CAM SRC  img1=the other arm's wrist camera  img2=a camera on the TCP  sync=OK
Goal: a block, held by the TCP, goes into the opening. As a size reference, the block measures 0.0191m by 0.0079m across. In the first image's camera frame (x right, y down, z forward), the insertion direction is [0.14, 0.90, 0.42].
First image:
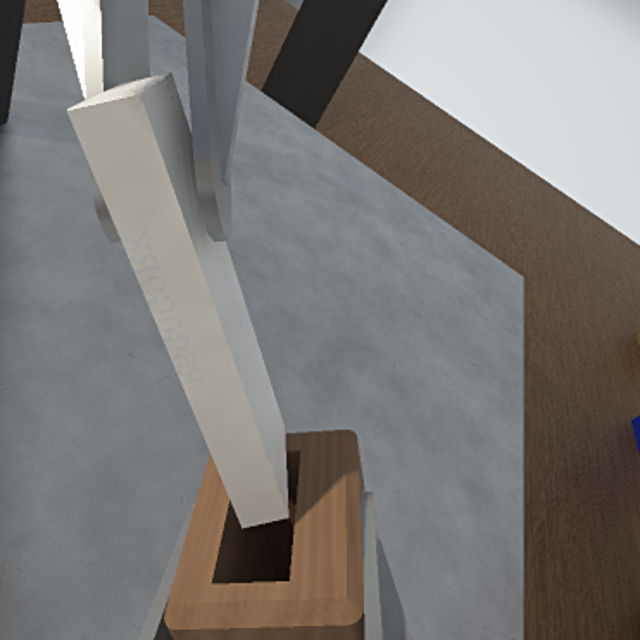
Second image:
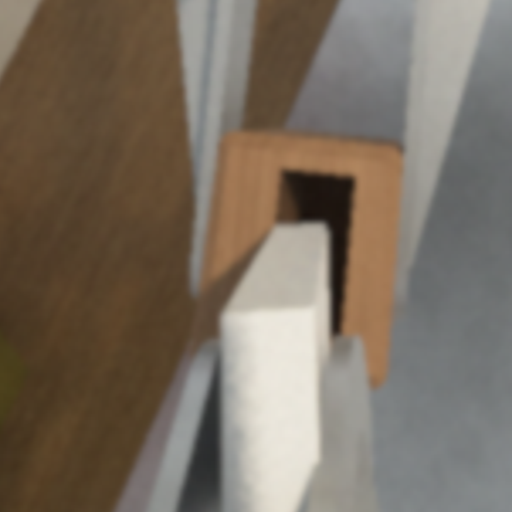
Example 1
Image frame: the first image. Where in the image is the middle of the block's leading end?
(265,473)
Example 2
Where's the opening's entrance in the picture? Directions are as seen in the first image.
(261,509)
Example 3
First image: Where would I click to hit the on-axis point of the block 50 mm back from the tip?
(178,231)
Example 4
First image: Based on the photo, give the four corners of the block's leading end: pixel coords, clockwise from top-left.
(246,436), (284,427), (289,518), (242,528)
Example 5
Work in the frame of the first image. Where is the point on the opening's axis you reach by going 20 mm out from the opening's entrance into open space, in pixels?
(237,426)
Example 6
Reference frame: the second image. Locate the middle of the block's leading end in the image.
(302,293)
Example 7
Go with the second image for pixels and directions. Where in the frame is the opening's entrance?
(310,252)
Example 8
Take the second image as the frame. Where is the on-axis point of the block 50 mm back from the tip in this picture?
(283,377)
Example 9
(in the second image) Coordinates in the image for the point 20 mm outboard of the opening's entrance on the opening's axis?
(296,271)
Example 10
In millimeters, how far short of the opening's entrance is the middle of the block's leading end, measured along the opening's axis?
2.1 mm
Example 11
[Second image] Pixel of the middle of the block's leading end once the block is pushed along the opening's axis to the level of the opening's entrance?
(303,290)
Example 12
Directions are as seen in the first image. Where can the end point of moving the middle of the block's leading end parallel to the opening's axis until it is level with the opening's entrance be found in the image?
(267,481)
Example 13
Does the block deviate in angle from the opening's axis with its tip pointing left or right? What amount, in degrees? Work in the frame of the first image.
Right, 3°
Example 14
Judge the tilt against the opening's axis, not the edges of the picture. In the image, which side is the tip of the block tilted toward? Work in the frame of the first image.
Right
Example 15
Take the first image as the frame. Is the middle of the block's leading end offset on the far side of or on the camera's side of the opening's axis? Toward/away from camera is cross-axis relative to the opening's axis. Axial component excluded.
Far side
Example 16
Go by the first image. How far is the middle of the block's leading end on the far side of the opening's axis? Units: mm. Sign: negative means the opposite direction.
4.9
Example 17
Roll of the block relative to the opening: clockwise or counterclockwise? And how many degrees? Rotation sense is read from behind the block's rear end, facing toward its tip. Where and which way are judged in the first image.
Counterclockwise, 8°
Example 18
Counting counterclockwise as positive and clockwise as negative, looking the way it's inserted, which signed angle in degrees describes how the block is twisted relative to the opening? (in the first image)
8°
